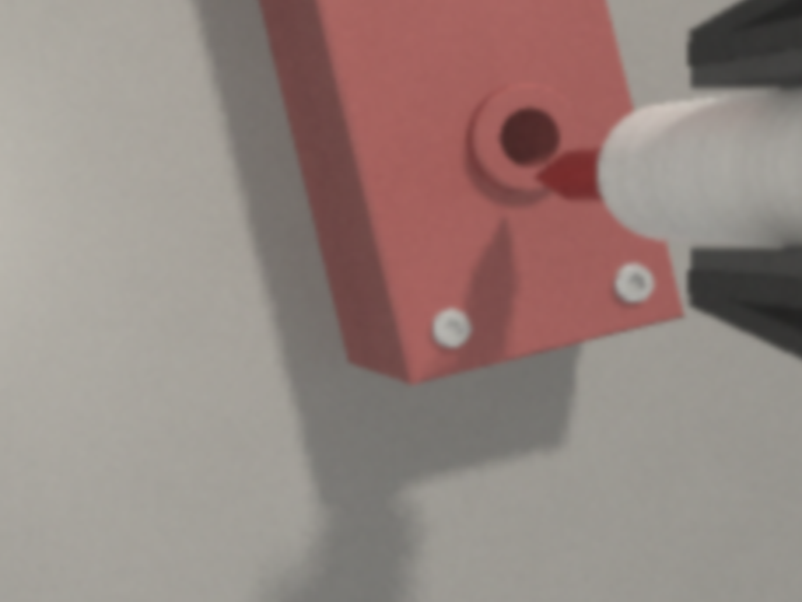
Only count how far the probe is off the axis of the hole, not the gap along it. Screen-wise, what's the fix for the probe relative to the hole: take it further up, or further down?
Take it further up on the screen.
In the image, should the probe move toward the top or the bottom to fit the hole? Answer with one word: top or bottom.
top
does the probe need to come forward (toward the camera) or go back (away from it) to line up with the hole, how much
back, 1.0 mm
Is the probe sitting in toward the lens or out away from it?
in
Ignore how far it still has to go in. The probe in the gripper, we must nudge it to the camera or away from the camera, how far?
Away from the camera, 1.0 mm.
